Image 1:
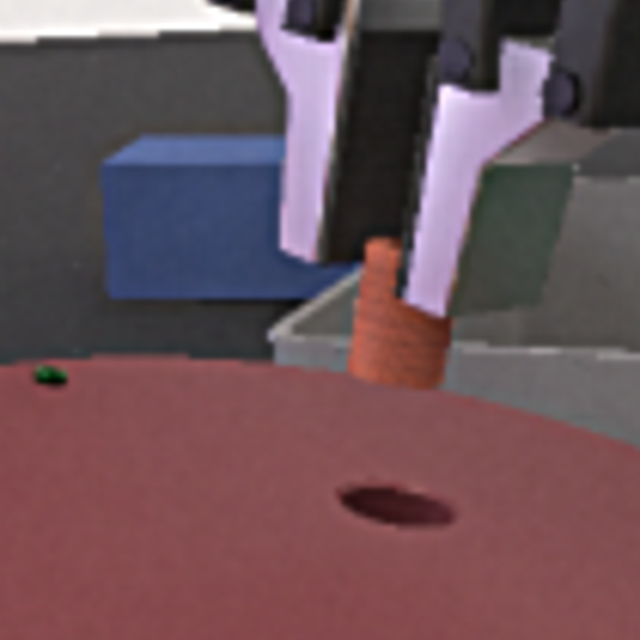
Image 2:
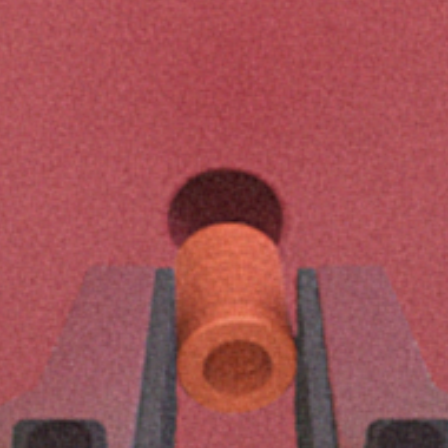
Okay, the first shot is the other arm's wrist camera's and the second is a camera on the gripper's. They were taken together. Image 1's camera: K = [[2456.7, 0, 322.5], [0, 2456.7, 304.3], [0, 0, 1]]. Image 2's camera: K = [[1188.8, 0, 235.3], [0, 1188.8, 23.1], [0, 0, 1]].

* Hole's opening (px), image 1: (398, 503)
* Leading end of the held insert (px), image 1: (395, 376)
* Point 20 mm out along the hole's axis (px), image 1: (424, 346)
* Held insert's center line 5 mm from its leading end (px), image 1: (401, 335)
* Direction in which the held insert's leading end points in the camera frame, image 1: [-0.15, 0.97, 0.17]
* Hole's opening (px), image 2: (225, 224)
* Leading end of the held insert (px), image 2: (227, 269)
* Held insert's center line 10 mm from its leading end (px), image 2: (233, 330)
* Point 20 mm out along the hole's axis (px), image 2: (223, 320)
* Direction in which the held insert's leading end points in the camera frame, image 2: [-0.07, -0.41, 0.91]
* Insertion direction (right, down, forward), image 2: [0.00, -0.34, 0.94]
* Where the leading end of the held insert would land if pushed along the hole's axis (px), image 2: (228, 195)
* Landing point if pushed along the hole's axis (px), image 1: (373, 506)
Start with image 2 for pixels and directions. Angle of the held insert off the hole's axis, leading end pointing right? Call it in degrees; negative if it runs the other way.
-4
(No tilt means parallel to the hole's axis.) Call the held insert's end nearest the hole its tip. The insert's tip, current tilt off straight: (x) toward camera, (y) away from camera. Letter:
x
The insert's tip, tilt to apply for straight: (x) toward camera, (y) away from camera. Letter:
y
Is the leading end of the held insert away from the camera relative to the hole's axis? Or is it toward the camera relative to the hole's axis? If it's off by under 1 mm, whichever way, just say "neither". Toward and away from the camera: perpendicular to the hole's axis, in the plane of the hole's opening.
Toward
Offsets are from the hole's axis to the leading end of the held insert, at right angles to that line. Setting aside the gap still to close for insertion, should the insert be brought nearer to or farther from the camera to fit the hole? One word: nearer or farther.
farther
